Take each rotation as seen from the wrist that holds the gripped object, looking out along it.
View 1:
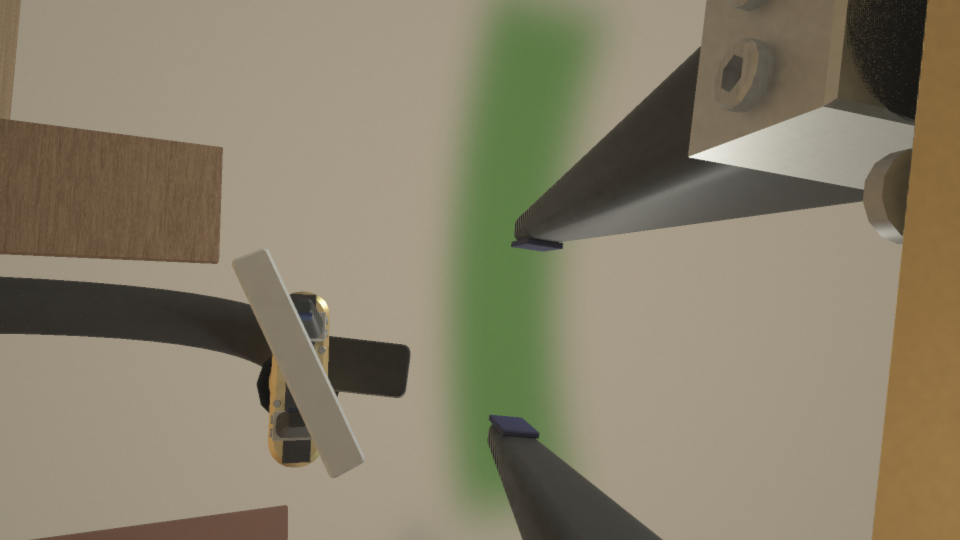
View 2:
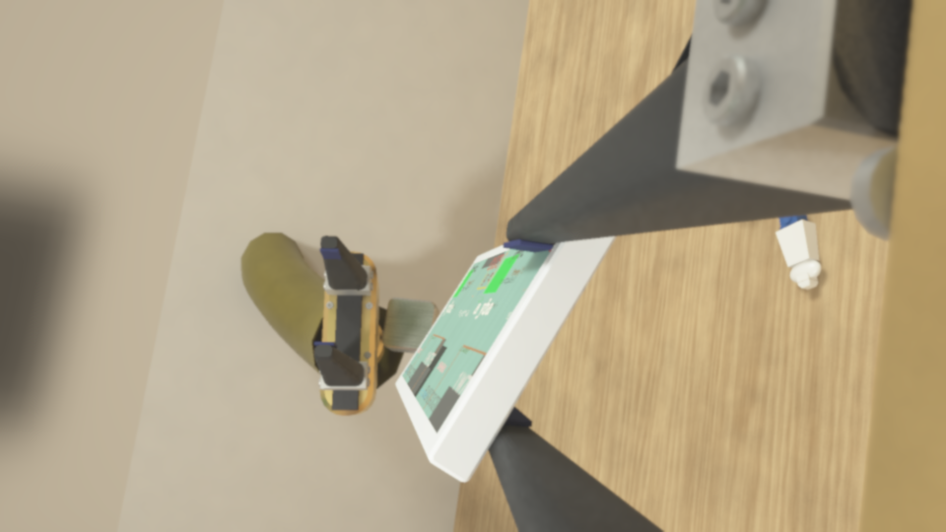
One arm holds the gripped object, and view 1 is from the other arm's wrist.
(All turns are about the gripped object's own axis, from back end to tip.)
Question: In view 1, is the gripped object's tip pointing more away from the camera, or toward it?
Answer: toward

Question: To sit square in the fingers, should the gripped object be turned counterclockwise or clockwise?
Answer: counterclockwise
